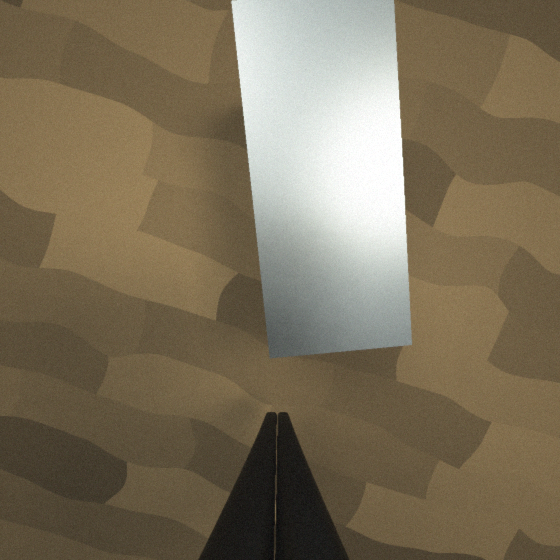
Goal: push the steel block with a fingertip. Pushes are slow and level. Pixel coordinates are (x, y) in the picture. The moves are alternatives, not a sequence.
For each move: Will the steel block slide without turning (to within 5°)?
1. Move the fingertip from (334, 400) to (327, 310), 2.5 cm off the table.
Yes.
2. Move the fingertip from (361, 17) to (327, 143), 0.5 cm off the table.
Yes.
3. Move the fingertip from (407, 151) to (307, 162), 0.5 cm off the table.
No.
